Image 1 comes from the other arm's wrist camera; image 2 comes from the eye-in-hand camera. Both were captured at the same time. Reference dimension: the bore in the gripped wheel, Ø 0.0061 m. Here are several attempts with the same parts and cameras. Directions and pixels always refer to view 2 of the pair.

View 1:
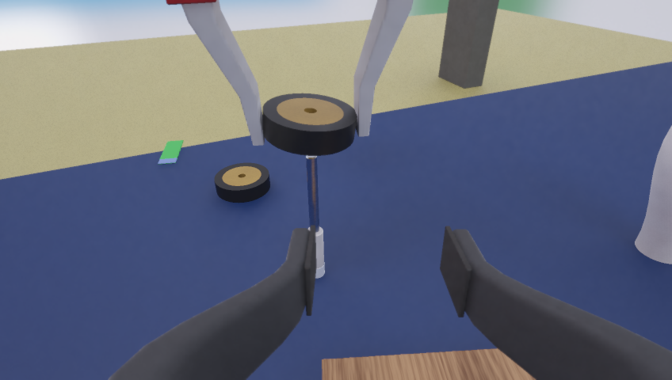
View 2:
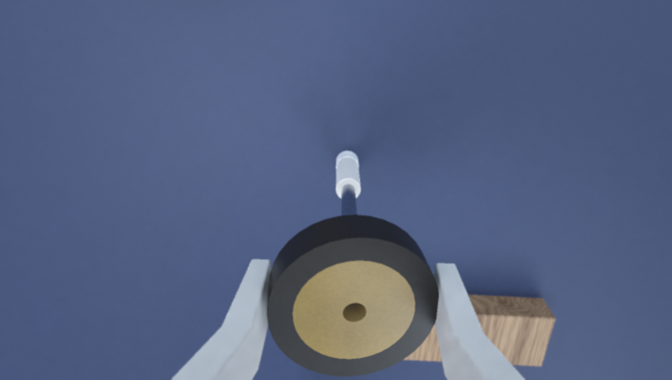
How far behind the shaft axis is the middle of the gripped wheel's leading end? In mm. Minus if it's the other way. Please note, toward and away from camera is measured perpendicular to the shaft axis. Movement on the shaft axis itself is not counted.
2
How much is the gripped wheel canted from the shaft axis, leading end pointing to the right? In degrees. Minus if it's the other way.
-6.0
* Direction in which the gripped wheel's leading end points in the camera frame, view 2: [-0.10, -0.42, 0.90]

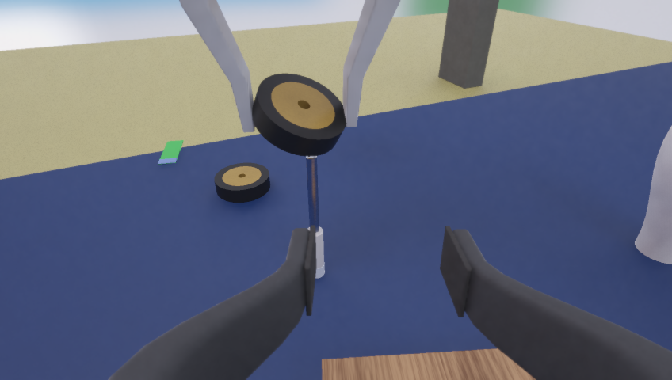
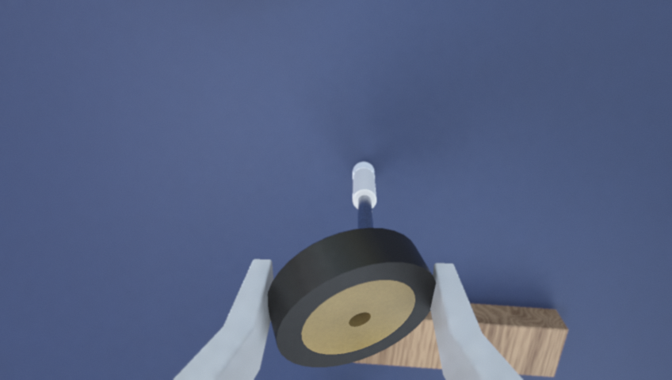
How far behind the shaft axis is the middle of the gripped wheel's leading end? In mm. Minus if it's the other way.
-4
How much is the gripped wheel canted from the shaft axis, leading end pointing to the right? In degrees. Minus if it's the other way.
-20.1
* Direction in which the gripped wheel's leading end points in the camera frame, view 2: [-0.31, -0.64, 0.70]

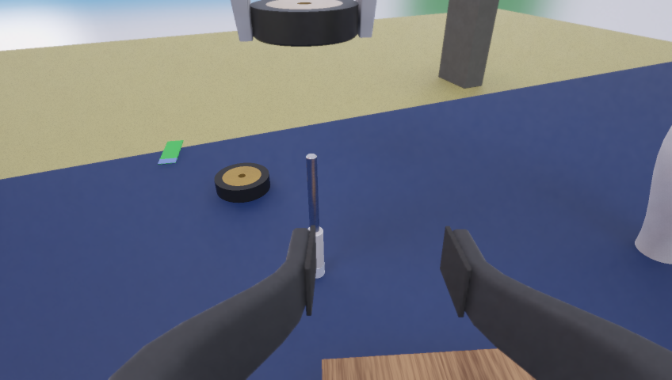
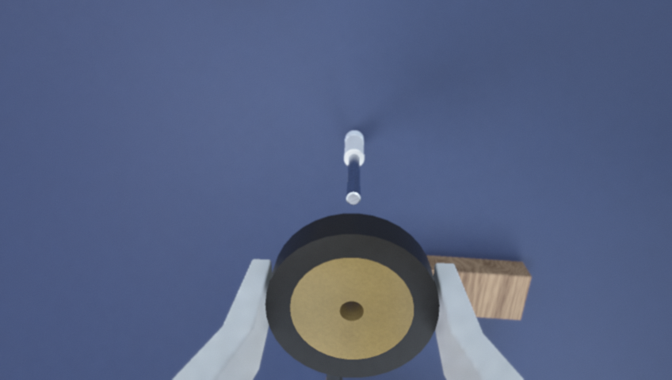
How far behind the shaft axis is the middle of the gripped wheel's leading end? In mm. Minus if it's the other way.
0
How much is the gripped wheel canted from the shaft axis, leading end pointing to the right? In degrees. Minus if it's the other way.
0.0
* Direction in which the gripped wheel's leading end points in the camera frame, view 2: [0.04, -0.39, 0.92]
